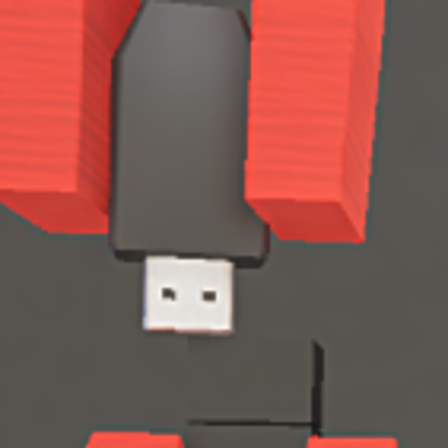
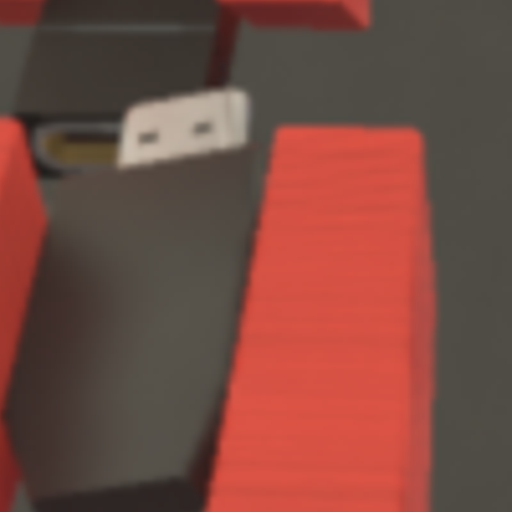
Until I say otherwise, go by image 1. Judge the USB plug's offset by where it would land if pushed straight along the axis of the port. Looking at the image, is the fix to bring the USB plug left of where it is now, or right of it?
The fix is to bring it right.

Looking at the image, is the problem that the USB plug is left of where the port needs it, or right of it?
It's left of it.

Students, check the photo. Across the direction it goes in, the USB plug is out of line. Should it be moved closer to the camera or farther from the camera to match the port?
Farther

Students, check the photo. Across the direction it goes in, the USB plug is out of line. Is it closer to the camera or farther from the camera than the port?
Closer

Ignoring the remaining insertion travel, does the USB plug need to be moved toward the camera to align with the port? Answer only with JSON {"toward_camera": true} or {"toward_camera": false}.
{"toward_camera": false}
